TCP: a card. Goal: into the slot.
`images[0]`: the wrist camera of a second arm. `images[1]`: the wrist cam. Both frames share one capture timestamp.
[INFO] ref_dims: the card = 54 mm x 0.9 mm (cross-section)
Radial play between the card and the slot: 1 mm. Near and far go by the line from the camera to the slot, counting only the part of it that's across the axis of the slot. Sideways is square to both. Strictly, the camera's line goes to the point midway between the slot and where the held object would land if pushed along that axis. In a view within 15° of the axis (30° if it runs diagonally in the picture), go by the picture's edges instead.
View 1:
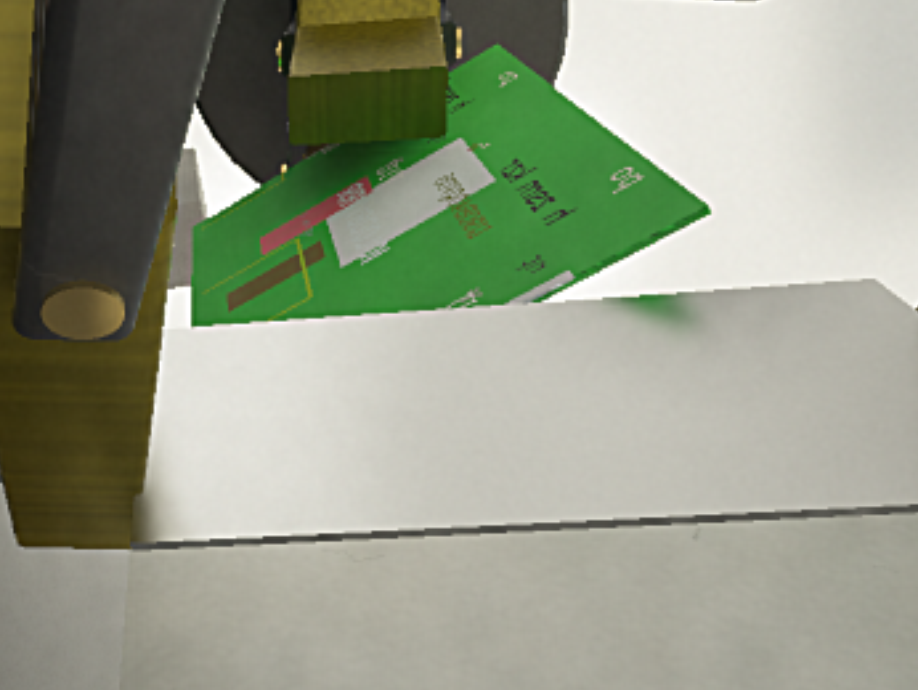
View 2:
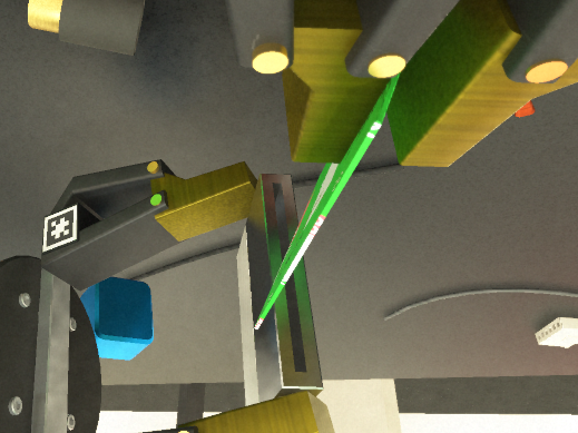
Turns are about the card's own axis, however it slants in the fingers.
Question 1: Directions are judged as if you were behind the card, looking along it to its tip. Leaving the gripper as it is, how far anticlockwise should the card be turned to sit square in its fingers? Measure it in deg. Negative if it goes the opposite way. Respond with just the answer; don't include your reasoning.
27

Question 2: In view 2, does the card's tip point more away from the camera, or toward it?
Away

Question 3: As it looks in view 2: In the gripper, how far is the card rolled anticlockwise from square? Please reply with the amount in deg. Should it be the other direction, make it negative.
-27

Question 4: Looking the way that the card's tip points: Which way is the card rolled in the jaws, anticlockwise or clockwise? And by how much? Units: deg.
27 degrees clockwise

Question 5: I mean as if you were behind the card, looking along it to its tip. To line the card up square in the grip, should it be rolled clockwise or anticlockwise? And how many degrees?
27 degrees anticlockwise
